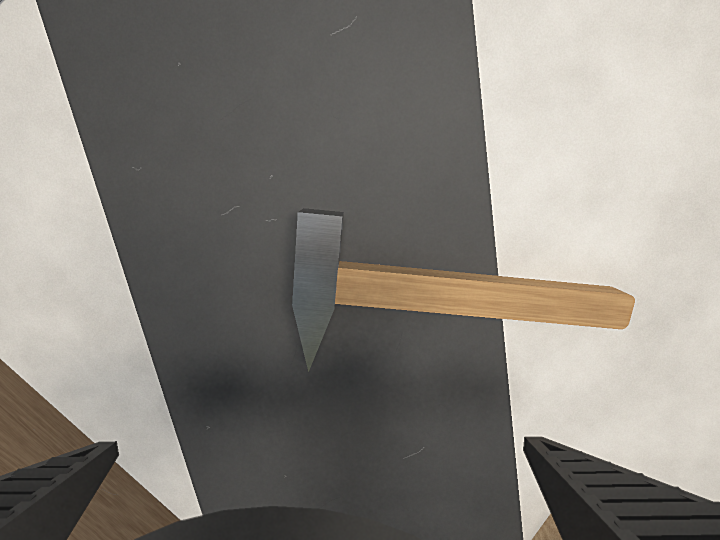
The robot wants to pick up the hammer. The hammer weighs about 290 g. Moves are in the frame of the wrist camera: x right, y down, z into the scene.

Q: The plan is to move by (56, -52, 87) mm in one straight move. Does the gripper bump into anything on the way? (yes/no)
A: no
